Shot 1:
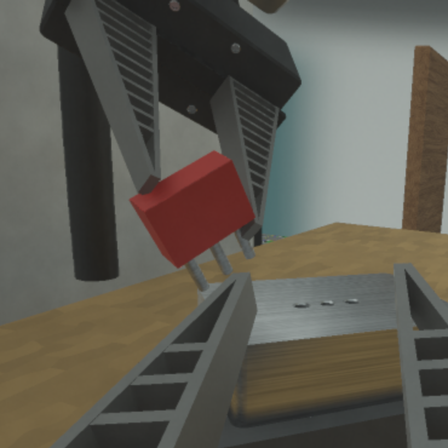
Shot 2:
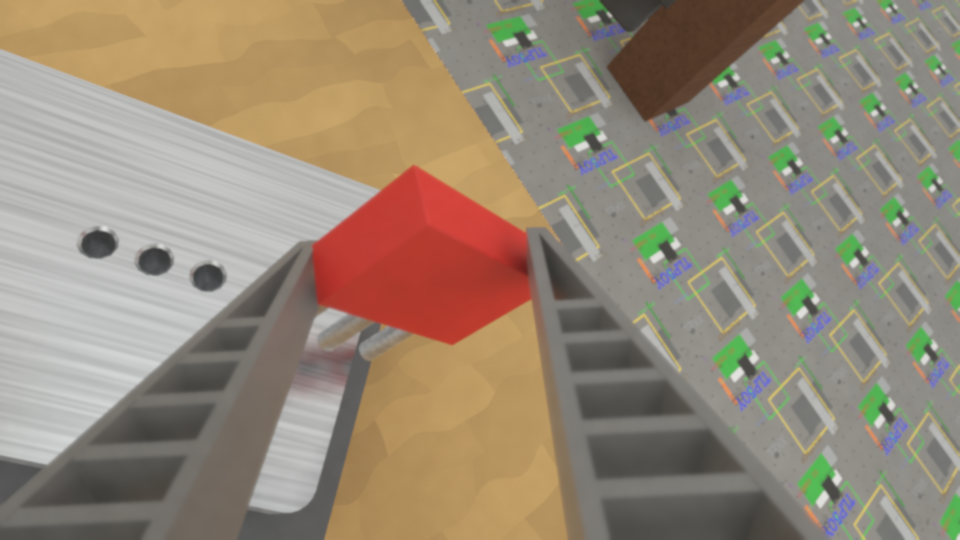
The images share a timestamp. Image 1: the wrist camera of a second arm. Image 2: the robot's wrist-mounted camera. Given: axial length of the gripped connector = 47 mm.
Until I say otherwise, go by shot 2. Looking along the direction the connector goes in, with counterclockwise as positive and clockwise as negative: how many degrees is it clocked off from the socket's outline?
16.0°
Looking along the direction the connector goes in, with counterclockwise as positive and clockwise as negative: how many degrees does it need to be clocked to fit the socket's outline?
-16.0°
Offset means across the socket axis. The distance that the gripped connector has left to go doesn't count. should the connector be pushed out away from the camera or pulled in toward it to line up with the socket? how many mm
pushed out away from the camera, 20.5 mm
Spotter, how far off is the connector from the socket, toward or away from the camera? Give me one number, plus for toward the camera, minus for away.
+20.5 mm
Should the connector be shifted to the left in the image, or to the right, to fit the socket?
It should be shifted to the left.
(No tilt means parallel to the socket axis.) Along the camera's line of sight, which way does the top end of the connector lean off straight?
Away from the camera
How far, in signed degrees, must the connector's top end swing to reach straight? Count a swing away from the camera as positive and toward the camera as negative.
-17.0°
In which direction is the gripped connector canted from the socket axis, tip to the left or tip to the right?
left
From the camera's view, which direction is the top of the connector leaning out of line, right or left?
Right
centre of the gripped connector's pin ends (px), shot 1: (227, 271)
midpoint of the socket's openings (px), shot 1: (327, 303)
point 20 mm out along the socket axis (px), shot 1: (328, 259)
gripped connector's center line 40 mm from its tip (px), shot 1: (188, 194)
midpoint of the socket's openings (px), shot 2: (154, 259)
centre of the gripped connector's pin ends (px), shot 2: (325, 341)
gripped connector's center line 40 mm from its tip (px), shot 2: (461, 250)
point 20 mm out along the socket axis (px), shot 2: (146, 221)
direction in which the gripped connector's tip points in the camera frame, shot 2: [-0.76, 0.49, 0.43]
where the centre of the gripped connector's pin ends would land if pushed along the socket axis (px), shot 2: (315, 356)
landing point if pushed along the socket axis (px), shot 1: (228, 303)
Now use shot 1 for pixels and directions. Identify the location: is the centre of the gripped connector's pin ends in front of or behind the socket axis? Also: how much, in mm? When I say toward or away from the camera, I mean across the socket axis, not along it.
in front, 0.4 mm
